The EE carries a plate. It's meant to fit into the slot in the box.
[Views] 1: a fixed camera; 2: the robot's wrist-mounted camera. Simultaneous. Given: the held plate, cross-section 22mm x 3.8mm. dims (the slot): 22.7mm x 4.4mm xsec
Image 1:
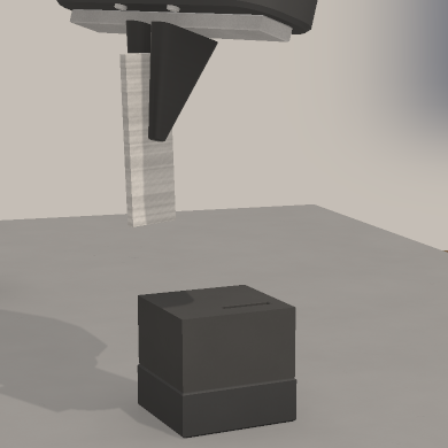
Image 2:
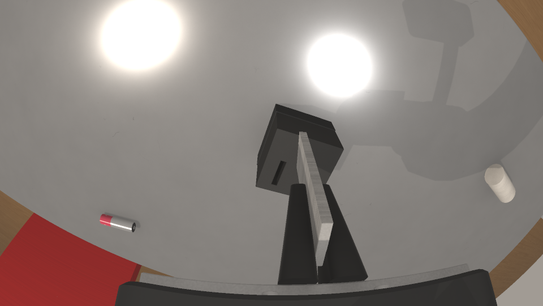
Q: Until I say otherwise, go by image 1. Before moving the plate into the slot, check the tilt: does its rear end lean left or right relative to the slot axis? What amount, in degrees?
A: Left, 1°
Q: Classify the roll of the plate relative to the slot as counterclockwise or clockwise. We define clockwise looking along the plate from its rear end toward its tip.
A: Counterclockwise
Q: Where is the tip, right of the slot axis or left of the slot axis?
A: Left
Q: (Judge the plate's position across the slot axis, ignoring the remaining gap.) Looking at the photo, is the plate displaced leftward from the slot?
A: Yes
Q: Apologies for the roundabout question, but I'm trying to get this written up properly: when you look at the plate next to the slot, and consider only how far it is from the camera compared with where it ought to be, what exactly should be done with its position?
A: Move it farther from the camera
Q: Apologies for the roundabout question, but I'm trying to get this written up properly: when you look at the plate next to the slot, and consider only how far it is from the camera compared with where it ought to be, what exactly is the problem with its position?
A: It's too close to the camera
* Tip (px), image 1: (152, 223)
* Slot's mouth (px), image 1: (245, 305)
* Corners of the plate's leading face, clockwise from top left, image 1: (127, 226), (170, 219), (175, 220), (133, 227)
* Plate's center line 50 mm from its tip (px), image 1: (146, 102)
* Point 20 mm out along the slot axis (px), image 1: (245, 260)
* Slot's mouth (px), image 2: (278, 173)
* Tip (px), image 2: (301, 150)
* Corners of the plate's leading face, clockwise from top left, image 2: (299, 131), (306, 131), (302, 167), (296, 167)
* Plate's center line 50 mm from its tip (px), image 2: (314, 209)
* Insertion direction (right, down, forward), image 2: [0.00, -0.50, 0.87]
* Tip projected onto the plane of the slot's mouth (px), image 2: (295, 121)
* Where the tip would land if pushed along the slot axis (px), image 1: (153, 316)
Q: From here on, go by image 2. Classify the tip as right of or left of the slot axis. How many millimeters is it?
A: Right, 16.0 mm
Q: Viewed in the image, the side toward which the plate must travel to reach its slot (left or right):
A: Left
